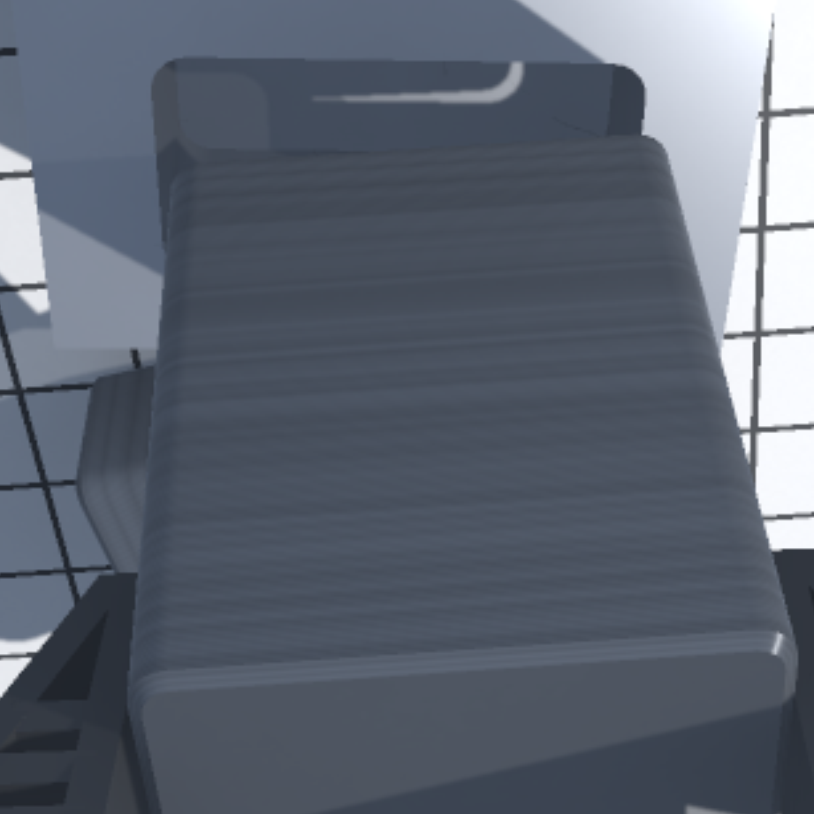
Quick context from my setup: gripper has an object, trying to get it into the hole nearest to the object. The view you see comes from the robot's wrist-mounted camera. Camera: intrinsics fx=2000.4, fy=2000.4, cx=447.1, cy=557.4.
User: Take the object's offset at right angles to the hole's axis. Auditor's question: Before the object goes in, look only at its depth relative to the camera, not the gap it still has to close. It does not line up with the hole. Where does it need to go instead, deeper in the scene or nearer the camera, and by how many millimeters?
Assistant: Nearer the camera, 2.6 mm
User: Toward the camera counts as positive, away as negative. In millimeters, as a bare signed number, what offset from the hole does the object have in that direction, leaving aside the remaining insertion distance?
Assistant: -2.6
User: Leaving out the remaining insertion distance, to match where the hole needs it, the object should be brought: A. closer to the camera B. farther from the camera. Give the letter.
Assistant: A
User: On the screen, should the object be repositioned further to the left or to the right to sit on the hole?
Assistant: It should be repositioned further to the left.
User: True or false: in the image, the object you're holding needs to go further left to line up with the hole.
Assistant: True
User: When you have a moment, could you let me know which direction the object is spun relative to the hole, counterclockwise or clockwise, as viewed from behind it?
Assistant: Counterclockwise
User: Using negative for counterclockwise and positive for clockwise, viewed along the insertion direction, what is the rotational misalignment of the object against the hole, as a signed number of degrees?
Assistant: -4°
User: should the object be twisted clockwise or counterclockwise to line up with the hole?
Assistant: clockwise
